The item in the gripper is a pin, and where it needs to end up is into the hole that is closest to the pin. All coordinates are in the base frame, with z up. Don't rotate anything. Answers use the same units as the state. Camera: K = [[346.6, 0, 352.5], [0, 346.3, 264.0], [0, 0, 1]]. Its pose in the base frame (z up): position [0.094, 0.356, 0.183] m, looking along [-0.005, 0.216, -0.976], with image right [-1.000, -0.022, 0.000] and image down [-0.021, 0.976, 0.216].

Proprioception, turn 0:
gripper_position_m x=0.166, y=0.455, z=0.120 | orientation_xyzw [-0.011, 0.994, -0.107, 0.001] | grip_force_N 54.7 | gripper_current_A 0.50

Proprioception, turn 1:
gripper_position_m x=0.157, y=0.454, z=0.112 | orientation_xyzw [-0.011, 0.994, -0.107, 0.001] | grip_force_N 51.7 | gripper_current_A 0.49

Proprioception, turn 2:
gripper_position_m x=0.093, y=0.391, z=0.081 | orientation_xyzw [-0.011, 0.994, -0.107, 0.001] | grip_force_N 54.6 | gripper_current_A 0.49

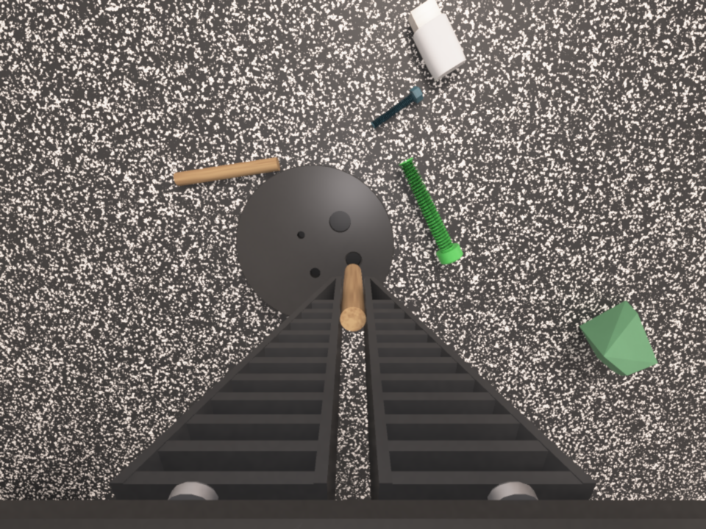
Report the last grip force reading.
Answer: 54.6 N

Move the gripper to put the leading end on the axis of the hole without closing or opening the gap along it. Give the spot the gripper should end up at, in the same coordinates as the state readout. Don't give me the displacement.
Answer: x=0.093, y=0.391, z=0.081

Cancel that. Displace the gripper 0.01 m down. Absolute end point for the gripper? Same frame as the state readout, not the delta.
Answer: x=0.093, y=0.391, z=0.071
